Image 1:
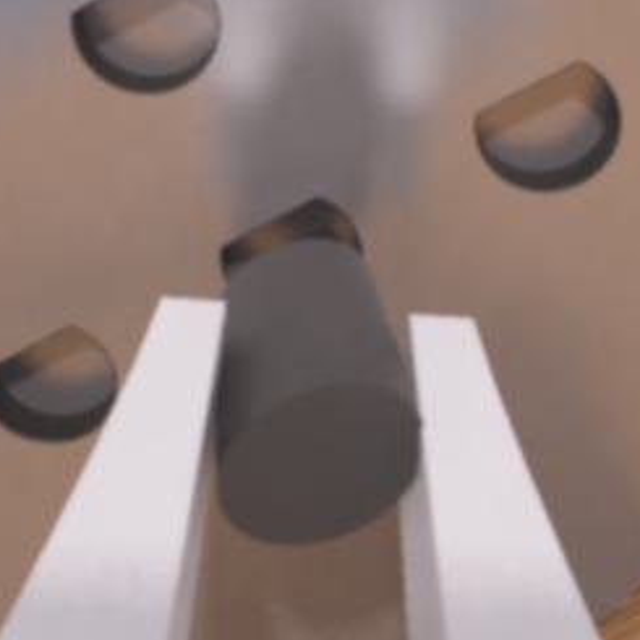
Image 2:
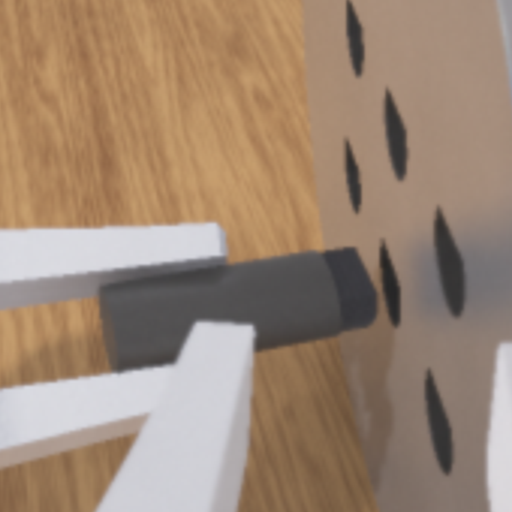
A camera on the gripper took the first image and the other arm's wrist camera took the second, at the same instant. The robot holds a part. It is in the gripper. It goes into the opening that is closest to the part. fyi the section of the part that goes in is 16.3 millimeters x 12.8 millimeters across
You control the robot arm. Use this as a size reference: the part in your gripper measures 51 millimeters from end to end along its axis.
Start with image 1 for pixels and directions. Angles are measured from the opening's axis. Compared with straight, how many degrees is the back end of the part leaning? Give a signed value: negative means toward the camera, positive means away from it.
-8°
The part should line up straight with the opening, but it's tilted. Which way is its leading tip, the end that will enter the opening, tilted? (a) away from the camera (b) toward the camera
a
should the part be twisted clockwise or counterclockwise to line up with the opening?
counterclockwise
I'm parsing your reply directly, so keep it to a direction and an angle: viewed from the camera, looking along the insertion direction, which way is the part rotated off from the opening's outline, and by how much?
clockwise 7°
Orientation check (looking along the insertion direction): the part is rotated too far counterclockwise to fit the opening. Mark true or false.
False
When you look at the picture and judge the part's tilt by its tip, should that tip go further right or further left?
The tip should go further right.
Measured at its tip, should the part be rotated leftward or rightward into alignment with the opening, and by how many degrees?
Rightward, 4°
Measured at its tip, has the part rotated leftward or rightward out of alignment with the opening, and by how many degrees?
Leftward, 4°
